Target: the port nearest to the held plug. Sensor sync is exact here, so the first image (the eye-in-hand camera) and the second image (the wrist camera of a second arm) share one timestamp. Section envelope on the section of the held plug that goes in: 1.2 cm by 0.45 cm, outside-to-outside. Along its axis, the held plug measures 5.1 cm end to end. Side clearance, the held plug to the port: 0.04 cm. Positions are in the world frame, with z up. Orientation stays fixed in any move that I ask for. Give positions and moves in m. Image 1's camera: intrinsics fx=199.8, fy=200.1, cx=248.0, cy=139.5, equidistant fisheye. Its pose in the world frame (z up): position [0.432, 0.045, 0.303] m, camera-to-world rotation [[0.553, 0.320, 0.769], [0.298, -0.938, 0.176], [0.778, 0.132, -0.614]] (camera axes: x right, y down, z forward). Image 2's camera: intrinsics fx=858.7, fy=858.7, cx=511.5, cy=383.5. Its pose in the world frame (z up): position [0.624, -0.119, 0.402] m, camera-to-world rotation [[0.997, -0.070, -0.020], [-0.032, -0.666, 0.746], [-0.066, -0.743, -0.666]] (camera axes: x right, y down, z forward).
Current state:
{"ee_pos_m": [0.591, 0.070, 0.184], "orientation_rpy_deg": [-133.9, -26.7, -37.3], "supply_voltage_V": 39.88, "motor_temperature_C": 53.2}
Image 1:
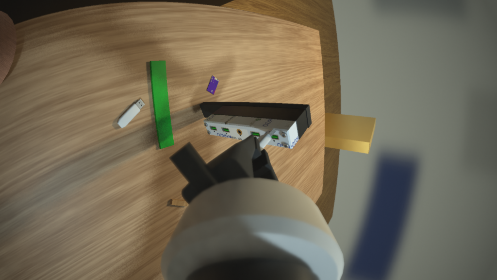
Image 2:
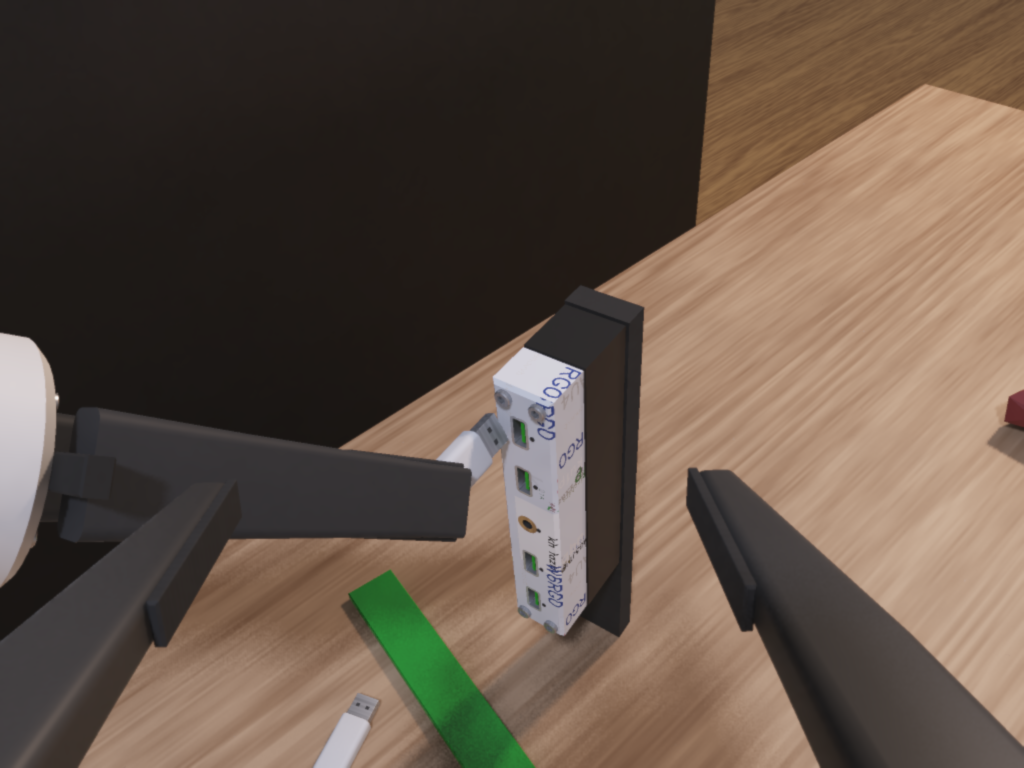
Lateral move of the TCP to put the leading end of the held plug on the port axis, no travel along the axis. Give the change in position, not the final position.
[0.007, -0.005, 0.000]
